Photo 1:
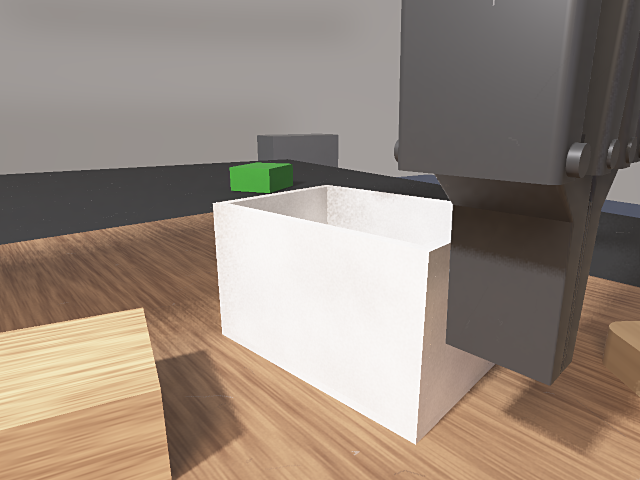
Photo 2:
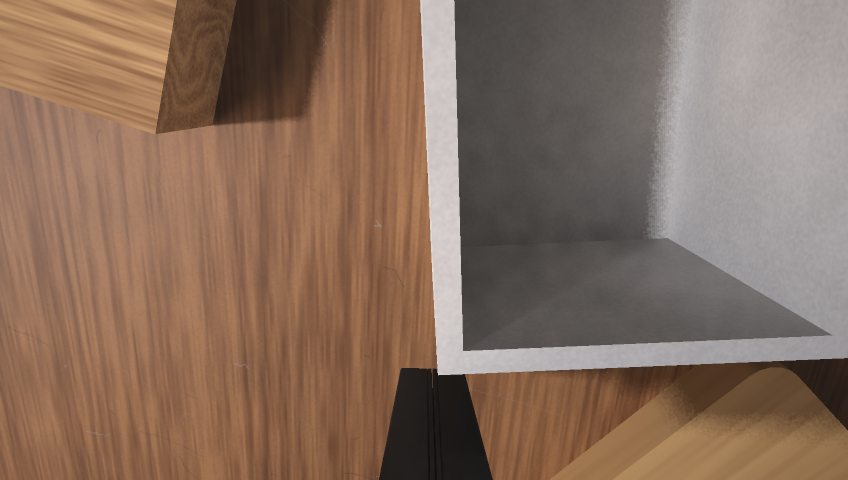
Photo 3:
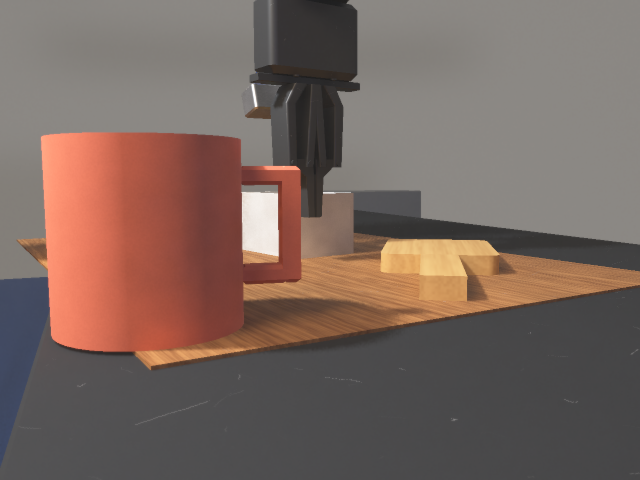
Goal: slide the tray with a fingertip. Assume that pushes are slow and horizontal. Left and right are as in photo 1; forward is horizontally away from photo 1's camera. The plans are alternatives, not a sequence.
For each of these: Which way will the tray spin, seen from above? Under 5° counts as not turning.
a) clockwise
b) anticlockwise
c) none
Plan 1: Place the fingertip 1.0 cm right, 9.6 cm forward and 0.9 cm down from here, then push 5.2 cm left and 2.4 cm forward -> b
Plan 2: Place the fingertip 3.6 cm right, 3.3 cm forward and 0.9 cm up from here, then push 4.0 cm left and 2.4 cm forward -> c
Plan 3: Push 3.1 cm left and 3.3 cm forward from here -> a
